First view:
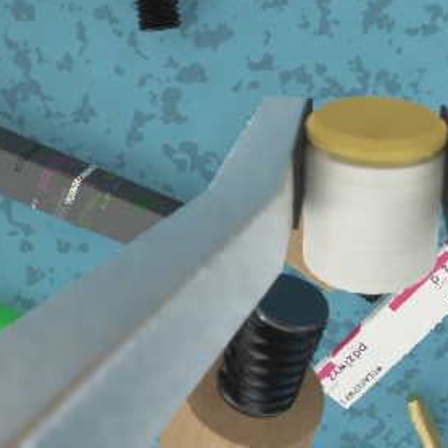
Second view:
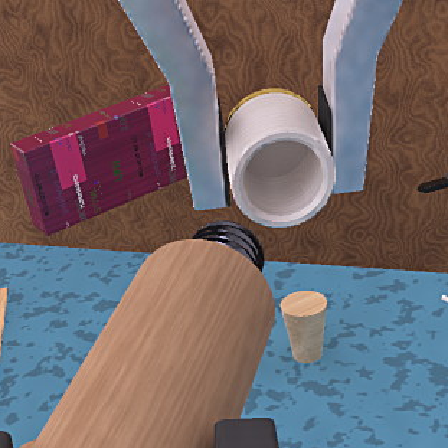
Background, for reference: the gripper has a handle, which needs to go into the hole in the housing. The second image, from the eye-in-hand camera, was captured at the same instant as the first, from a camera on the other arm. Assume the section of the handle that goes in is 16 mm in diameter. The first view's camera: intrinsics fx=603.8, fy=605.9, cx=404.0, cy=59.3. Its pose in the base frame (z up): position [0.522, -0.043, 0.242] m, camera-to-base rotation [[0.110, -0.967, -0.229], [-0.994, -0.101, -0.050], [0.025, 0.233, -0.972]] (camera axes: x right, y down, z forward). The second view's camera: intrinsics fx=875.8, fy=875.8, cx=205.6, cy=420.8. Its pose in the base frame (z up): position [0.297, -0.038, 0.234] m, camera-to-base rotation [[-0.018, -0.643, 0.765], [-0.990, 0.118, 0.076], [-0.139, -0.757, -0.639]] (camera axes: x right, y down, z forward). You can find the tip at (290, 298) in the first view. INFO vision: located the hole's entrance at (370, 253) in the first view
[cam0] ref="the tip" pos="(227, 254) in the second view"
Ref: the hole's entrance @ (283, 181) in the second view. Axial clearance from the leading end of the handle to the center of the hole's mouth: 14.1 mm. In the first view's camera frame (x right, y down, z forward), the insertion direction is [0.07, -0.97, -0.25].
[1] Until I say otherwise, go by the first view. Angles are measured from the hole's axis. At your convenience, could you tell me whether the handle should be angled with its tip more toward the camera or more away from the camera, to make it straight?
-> Toward
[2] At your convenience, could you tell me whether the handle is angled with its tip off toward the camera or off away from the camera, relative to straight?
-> Away
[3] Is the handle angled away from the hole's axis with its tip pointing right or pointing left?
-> right
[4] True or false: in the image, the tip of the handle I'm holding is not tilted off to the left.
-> True
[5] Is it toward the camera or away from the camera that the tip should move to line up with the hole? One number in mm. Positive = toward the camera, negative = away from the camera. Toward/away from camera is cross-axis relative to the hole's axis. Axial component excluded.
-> 7.8
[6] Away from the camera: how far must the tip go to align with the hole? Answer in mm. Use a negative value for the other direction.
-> -7.8
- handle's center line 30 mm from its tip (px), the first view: (237, 433)
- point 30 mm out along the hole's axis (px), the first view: (361, 404)
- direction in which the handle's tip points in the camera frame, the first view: [0.37, -0.91, -0.17]
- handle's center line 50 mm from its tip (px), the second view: (155, 407)
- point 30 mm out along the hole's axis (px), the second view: (305, 255)
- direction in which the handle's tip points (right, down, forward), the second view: [0.25, -0.62, 0.74]
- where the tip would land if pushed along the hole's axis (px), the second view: (221, 221)
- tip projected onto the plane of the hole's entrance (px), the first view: (292, 228)
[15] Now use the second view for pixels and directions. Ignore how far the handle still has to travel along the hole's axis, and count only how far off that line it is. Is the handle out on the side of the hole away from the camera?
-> Yes
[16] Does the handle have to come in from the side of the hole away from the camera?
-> Yes
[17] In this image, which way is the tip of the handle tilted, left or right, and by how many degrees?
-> Right, 17 degrees
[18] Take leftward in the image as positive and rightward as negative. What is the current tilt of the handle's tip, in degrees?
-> -17°
